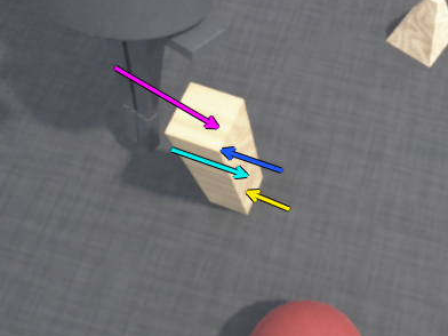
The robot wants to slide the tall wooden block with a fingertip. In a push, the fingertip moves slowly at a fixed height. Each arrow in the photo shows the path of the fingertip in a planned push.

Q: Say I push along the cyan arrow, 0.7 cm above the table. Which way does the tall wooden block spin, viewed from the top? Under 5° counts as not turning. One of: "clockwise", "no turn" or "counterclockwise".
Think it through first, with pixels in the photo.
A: The push goes from [172, 149] to [245, 175].
In the photo, it goes mostly right.
The center of mass is at [223, 159]. Projected to the push's height, it's at [235, 186].
The push's line passes above the center of mass.
Pushing right, above the center of mass, turns it clockwise.
Answer: clockwise
